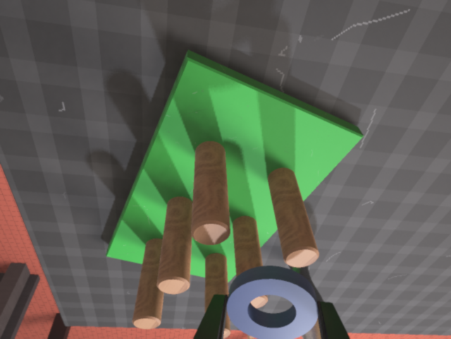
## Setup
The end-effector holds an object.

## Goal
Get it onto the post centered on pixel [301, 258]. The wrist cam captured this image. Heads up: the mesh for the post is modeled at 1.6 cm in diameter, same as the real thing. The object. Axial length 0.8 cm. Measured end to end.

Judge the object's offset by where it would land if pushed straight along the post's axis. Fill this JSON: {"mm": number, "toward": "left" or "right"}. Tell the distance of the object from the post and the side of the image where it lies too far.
{"mm": 16, "toward": "left"}

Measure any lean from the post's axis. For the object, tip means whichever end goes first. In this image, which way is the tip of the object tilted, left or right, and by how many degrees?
Right, 6 degrees

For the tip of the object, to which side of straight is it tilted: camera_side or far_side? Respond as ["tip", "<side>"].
["tip", "far_side"]

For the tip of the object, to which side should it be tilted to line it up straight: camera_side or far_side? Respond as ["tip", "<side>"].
["tip", "camera_side"]

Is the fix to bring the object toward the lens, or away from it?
Toward the lens, 6 mm.
